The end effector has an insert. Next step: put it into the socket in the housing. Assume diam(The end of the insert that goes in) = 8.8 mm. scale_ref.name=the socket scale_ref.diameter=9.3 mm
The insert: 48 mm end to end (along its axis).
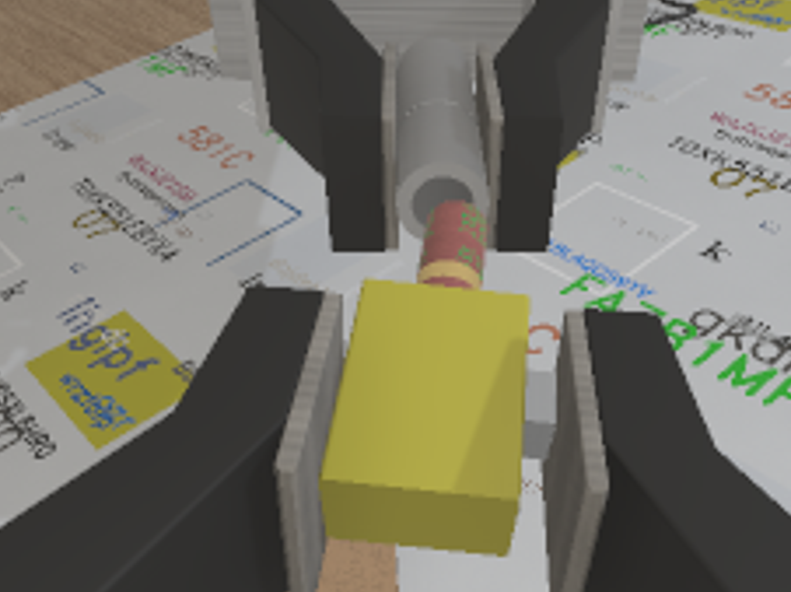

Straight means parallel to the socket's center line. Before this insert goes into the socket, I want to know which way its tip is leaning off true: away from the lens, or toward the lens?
Toward the lens
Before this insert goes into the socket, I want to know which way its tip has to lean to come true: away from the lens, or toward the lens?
Away from the lens
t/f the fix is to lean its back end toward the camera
true
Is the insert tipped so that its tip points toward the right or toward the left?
Its tip points toward the right.
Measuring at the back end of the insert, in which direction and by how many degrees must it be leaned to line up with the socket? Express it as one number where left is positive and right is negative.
-8°
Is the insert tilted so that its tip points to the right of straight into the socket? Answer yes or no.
yes
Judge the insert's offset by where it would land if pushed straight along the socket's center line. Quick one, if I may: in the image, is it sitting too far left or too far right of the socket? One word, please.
right
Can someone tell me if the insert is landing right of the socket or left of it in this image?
It's landing right of it.
